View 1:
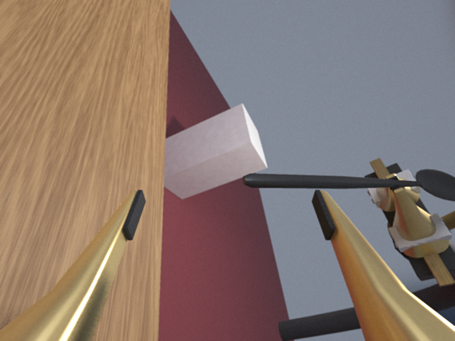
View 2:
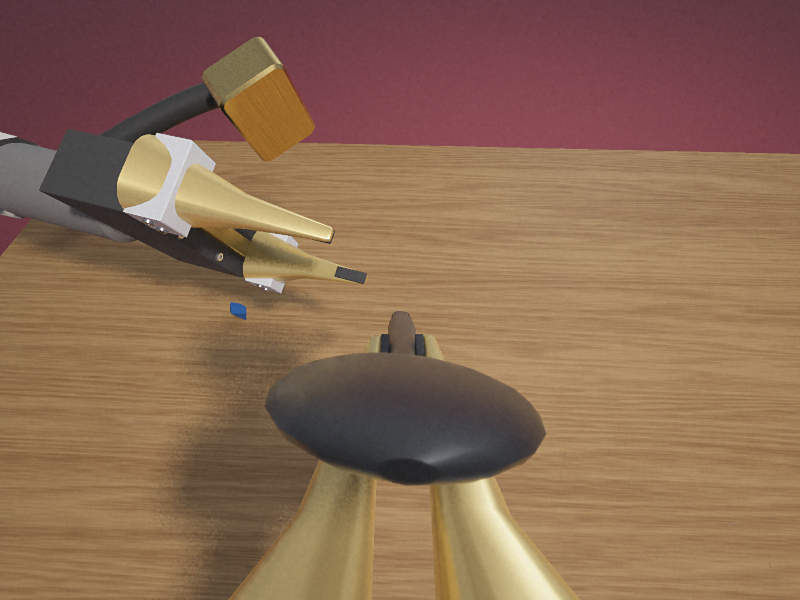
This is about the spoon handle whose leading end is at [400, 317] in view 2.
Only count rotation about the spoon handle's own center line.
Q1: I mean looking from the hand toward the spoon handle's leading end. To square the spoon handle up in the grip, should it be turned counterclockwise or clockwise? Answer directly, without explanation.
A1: Counterclockwise
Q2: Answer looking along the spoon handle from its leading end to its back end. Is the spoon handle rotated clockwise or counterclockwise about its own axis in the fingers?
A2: Counterclockwise
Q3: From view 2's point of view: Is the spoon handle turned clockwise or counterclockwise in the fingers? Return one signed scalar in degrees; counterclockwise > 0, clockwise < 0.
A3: -6
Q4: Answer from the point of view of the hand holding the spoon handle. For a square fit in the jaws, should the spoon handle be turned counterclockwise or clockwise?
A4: Counterclockwise
